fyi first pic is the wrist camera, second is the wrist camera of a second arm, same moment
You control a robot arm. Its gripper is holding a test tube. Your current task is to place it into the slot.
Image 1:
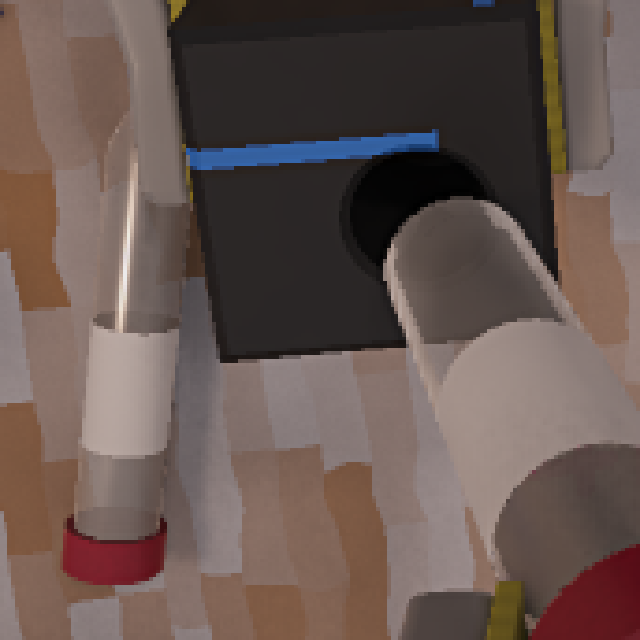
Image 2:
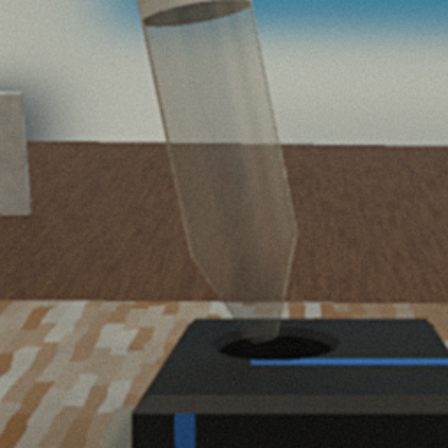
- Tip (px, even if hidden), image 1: (436, 223)
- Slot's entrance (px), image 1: (420, 219)
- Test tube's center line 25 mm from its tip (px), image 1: (475, 300)
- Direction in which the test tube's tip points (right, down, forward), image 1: [-0.28, -0.30, 0.91]
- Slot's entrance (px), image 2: (276, 342)
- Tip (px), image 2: (263, 338)
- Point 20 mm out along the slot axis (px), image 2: (275, 213)
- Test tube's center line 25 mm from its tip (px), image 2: (231, 179)
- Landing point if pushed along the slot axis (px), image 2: (263, 341)
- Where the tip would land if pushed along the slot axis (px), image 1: (436, 221)

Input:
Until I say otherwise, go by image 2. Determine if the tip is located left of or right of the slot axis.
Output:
Left

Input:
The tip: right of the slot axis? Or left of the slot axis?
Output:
Left

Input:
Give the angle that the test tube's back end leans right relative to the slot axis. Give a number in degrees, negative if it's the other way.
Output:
-11

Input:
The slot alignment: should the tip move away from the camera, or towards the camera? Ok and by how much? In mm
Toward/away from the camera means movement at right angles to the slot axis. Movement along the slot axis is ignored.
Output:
0.6 mm towards

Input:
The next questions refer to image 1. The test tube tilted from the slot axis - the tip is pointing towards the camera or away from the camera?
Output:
Away

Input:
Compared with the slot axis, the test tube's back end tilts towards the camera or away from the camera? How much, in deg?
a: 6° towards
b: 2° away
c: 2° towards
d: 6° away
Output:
c
